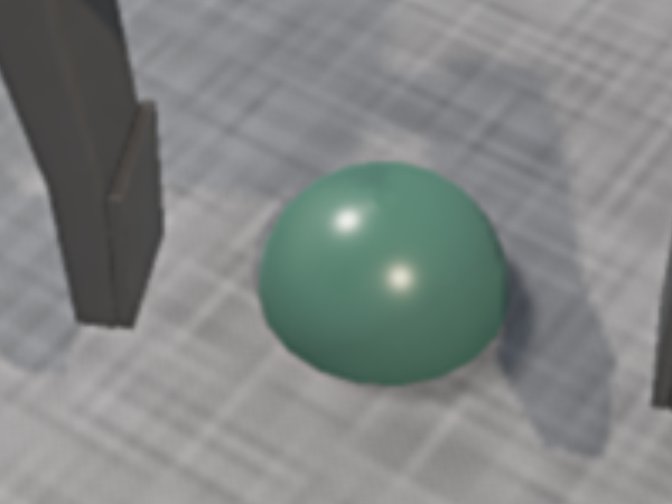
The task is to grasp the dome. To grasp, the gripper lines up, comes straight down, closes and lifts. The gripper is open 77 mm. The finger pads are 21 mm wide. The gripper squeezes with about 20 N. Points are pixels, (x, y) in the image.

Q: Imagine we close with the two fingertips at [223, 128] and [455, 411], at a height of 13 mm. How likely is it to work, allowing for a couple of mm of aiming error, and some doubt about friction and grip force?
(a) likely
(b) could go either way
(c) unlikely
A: b
